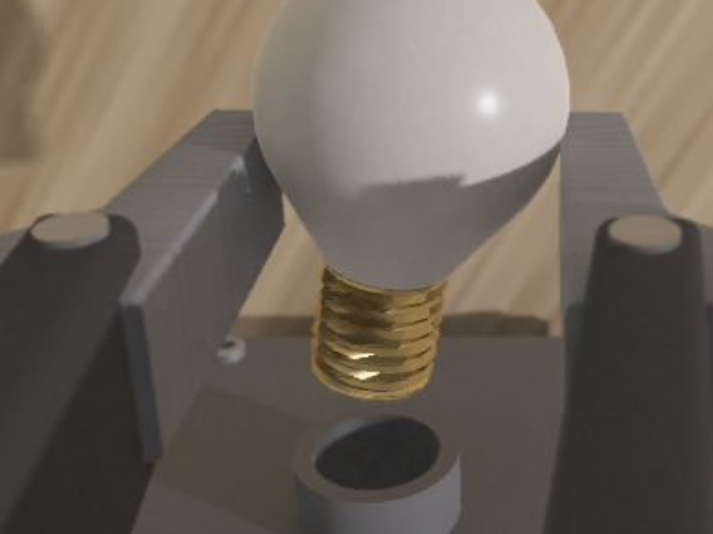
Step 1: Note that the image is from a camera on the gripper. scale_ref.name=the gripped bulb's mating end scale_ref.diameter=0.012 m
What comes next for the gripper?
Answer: Swing the gripped bulb's back end 11° left, pivoting on its leading end. Shift the gripped bulb 0.001 m farther from the camera. Then push it straight in.
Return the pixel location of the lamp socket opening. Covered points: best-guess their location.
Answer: (376, 450)
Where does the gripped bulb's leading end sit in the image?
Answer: (370, 368)
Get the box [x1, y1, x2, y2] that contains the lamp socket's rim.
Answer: [312, 414, 440, 490]
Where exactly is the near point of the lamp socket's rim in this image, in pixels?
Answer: (379, 489)
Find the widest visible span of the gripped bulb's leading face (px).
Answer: 120 px
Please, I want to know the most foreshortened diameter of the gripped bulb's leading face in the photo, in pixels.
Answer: 64 px
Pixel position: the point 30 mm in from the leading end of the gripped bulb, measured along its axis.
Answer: (416, 75)
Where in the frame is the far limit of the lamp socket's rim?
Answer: (374, 415)
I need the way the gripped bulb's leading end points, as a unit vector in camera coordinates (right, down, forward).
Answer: [-0.19, 0.91, 0.36]
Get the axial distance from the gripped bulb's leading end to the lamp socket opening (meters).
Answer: 0.010 m
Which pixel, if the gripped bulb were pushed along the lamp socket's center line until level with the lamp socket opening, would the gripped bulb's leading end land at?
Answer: (375, 456)
